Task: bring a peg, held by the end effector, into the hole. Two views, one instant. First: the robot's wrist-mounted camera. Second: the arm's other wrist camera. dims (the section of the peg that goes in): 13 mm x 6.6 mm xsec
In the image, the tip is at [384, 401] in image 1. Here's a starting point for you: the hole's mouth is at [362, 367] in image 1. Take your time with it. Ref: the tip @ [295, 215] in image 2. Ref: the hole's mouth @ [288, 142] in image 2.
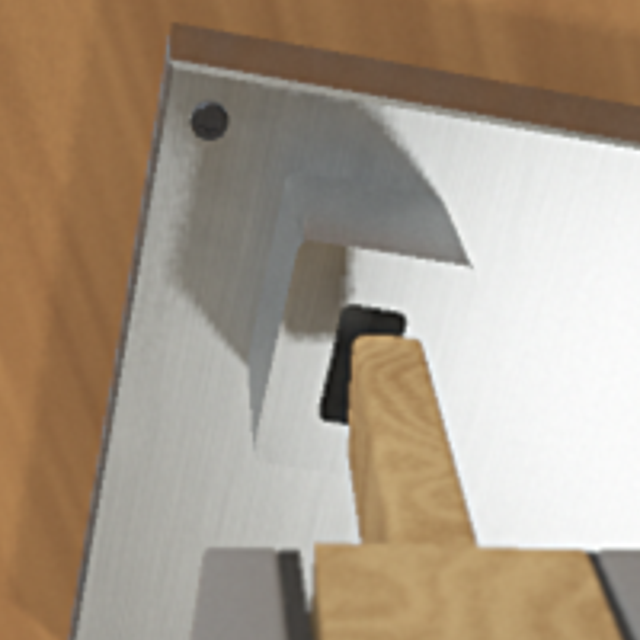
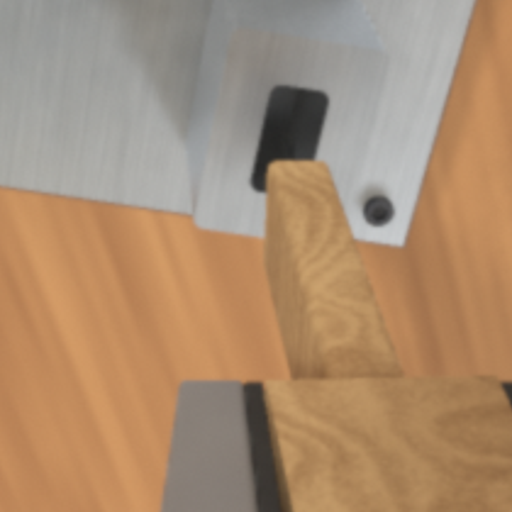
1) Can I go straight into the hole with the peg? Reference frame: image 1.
Not yet. Roll the peg 10° clockwise, as seen from its rear end. Shift the peg 1.4 mm left and 2.4 mm farther from the camera. Then push it straight in.
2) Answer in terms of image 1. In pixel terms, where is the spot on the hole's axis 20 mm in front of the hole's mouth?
[381, 450]
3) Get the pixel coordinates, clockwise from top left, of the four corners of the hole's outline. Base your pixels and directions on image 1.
[343, 301], [410, 313], [380, 431], [315, 420]
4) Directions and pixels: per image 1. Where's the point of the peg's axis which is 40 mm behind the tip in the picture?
[426, 606]
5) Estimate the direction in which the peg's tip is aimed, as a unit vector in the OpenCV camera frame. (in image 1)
[0.04, -0.47, 0.88]
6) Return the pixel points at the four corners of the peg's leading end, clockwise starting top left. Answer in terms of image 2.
[268, 161], [329, 160], [321, 267], [262, 268]
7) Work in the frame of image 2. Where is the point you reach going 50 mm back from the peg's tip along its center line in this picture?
[376, 488]
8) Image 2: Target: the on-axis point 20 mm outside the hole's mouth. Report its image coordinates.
[308, 213]
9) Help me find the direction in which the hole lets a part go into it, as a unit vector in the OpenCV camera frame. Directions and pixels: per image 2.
[-0.02, -0.53, 0.85]
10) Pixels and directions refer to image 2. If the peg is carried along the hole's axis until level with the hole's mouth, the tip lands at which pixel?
[281, 164]
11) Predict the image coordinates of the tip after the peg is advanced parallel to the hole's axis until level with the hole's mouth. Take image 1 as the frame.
[370, 343]
